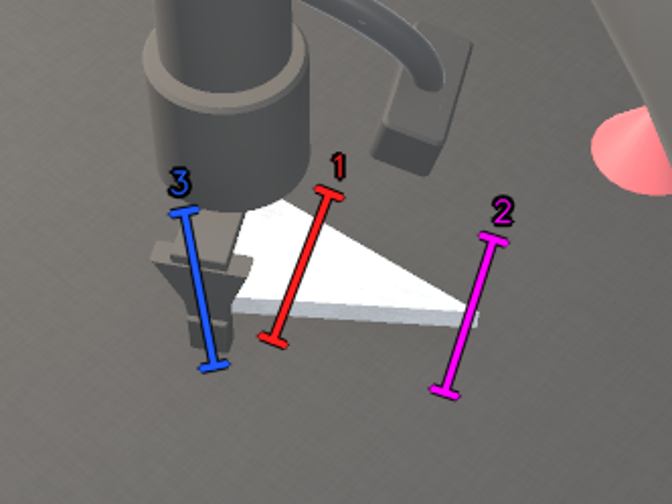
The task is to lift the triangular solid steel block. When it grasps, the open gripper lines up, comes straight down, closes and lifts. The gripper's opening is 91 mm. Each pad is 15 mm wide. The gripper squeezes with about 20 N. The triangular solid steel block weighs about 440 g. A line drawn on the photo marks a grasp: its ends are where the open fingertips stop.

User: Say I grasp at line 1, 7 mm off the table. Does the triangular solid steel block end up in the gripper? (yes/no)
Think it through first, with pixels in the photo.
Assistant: Open fingertips: (272, 340) and (329, 193)
Way in: clear.
The fingers overlap it by 5 mm from their tips.
Width at the pads: 54 mm
Once gripped, the pads press on it about 15° from head-on.
Weight: about 440 g
Center of mass: (303, 268), 1 mm horizontally from the middle of where it's gripped
The pads can hold that.
Answer: yes
